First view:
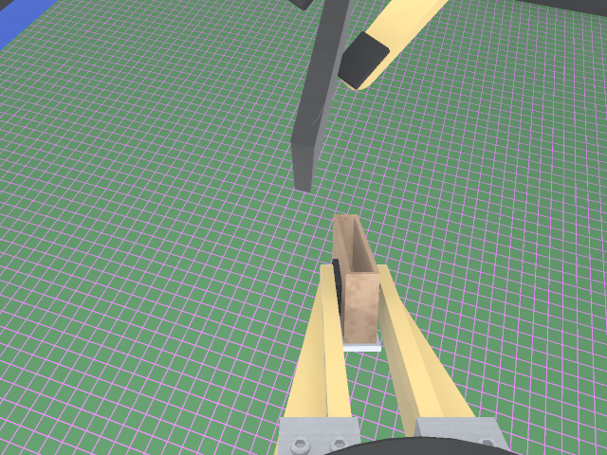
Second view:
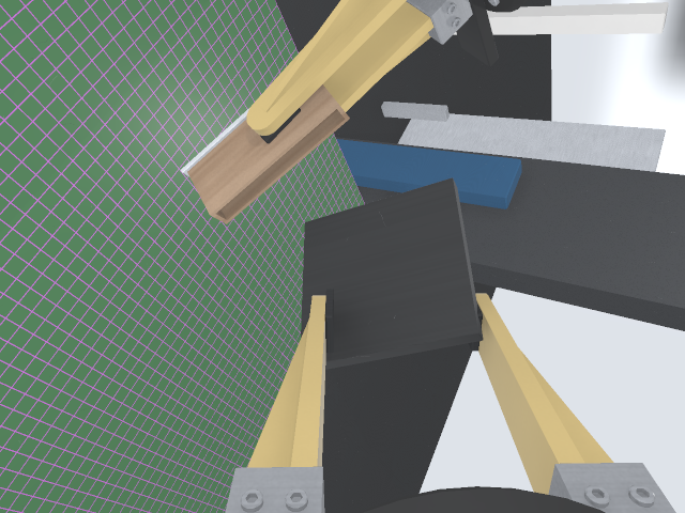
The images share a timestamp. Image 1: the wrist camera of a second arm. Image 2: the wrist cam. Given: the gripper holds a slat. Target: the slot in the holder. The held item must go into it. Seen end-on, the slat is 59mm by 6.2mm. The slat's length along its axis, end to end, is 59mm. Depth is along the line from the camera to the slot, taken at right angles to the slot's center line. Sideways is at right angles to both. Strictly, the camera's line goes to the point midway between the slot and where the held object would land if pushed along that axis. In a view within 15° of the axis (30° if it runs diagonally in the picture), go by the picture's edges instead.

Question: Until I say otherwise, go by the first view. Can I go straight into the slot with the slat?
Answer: Not yet. Swing the slat's rear end 12° left and 26° closer to the camera, pivoting on its leading end. Roll it 3° counterclockwise, as seen from its rear end. Move the slat 17.5 mm right and 20.5 mm farther from the camera. Then guide it straight in.
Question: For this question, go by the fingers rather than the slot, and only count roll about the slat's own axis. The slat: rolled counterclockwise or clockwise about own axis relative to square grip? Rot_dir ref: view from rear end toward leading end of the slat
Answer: counterclockwise
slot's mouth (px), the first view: (352,238)
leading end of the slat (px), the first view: (302,172)
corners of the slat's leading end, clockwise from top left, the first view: (290,141), (314,147), (310,192), (294,189)
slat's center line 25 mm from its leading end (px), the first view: (320,97)
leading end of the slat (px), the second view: (377,205)
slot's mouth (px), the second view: (279,166)
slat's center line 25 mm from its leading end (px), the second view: (381,262)
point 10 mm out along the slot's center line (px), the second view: (291,184)
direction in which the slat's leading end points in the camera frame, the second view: [-0.01, -0.84, 0.55]
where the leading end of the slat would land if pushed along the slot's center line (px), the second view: (340,155)
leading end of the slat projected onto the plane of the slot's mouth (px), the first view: (302,258)
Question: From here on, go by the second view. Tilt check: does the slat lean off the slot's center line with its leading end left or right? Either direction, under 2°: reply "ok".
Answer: right
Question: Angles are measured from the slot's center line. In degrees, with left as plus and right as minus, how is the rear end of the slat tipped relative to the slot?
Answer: +26°
